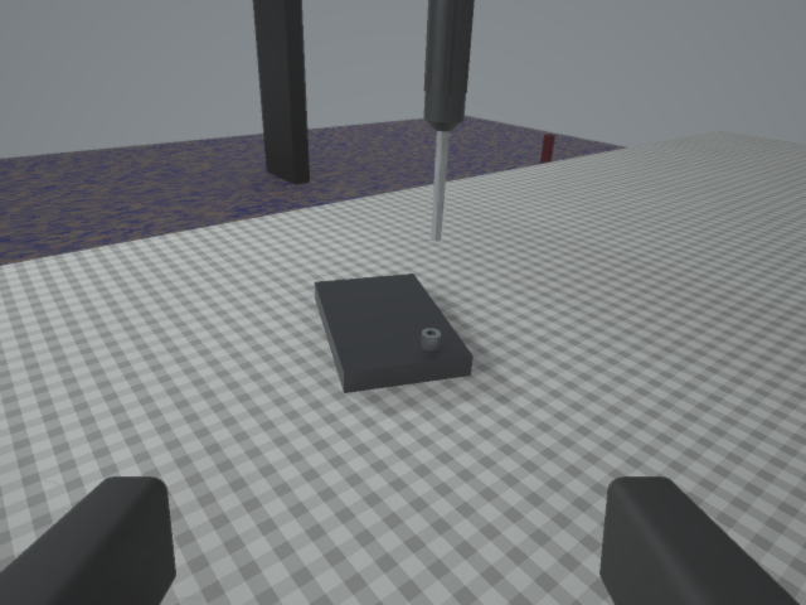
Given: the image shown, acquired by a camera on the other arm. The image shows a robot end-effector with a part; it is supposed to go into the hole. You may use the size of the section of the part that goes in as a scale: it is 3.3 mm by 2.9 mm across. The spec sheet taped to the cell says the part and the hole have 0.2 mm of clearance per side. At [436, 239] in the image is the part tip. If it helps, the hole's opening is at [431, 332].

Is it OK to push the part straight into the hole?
Yes. It's lined up and straight, so push it straight in.
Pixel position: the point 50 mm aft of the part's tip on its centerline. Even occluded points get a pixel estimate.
[447, 60]
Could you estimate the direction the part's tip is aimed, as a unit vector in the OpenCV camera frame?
[-0.03, 0.89, 0.46]
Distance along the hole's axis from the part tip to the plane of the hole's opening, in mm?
32.8 mm
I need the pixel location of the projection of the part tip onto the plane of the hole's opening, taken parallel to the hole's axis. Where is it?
[429, 333]
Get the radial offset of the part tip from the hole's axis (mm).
0.4 mm
